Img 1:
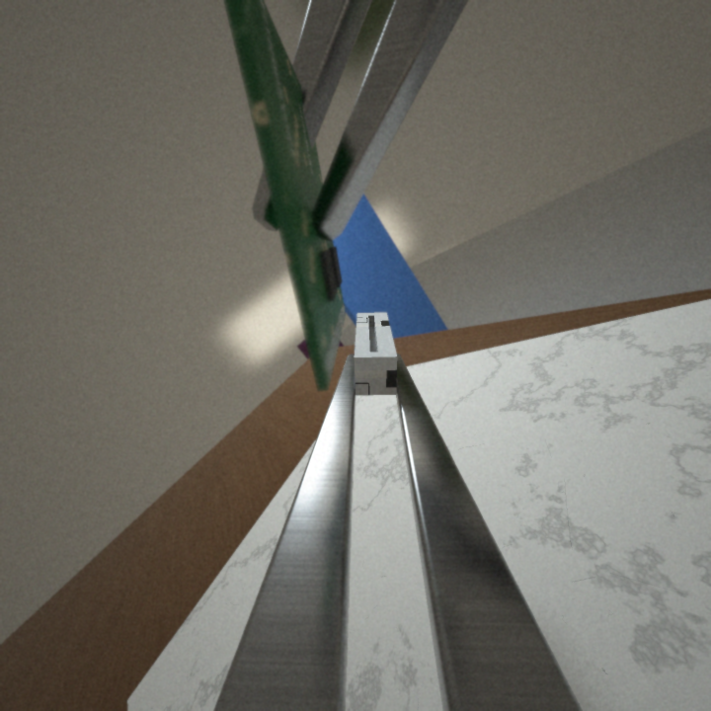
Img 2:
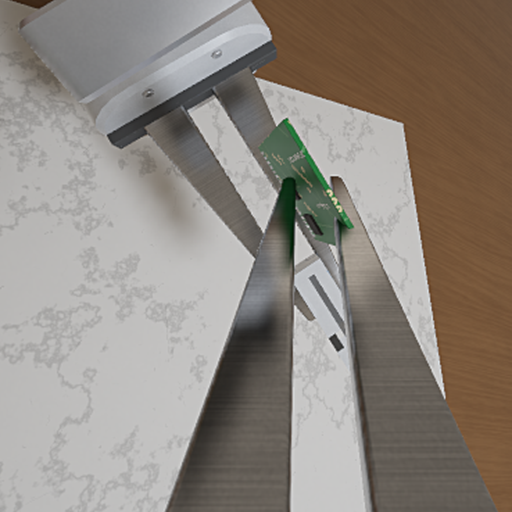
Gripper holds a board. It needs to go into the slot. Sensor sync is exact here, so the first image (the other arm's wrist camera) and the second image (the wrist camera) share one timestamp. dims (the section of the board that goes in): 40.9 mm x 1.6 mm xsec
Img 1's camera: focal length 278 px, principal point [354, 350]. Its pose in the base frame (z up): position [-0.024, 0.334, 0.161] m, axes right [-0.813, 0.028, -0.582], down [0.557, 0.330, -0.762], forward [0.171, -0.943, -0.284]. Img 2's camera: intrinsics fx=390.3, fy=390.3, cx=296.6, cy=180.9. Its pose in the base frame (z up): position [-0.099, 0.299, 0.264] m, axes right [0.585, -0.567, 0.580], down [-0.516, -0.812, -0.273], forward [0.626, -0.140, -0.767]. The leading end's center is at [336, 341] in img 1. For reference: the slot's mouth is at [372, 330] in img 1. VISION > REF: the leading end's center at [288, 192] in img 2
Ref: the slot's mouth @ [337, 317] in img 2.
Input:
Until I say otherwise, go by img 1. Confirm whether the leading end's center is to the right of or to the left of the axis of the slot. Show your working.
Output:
Leading end at [336, 341], slot at [372, 330]
Gap along the axis ≈ 20.2 mm
Pushed straight in, it lands at [341, 416]
Its miss has a component of 31.0 px left
Scale that way ≈ 2.94 px/mm
Offset = 31.0 / 2.94 = 10.5 mm
So: Left

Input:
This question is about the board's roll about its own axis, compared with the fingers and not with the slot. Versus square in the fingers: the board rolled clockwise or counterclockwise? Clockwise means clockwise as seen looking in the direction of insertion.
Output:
Counterclockwise

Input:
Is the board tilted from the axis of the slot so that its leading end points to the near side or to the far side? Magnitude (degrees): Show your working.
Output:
If it were straight, the board would be seen about 67° from end-on
It's seen about 70° from end-on
Its back end leans 70 - 67 = 3° to the far side, so its leading end points to the near side
So: Near side, 3 deg

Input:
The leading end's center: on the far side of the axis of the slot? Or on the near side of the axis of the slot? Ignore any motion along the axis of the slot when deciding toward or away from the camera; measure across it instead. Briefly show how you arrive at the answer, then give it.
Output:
Img 1: leading end at [336, 341], slot at [372, 330]
Img 2: leading end at [288, 192], slot at [337, 317]
Let g be the gap along the axis, d the offset away from img 1's camera, and s the offset to the right in img 1
s ≈ -10.5 mm
In img 1 it looks -2.2 mm out along the axis: 0.93 g + 0.37 d + 0.02 s = -2.2
In img 2 it looks -46.1 mm out along the axis: 0.36 g + 0.93 d = -46.1
Solving: g = 20.8 mm, d = -57.6 mm
So: Near side

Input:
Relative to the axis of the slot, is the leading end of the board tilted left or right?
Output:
Right
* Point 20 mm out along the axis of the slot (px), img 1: [371, 284]
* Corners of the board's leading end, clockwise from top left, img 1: [340, 316], [345, 315], [328, 390], [318, 391]
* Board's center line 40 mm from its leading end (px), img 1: [291, 113]
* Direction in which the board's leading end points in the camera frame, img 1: [0.16, 0.91, 0.38]
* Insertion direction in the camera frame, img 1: [0.04, 0.90, 0.43]
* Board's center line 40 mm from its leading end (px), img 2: [317, 188]
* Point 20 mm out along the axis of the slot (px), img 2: [348, 333]
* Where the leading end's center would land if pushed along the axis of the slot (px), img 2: [284, 192]
